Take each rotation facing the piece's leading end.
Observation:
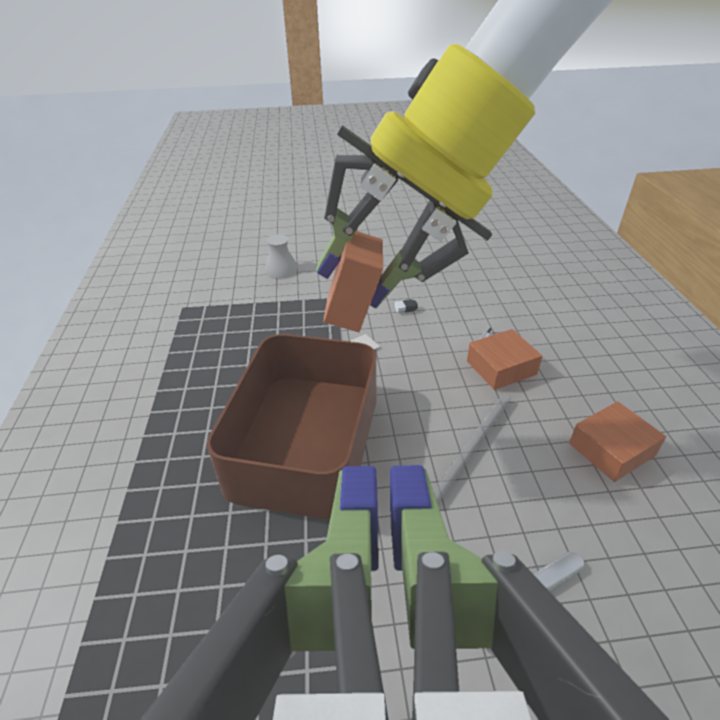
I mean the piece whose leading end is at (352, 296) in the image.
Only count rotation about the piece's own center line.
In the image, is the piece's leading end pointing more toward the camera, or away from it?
toward
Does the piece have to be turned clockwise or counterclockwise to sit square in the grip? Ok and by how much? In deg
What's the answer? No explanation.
16 degrees clockwise
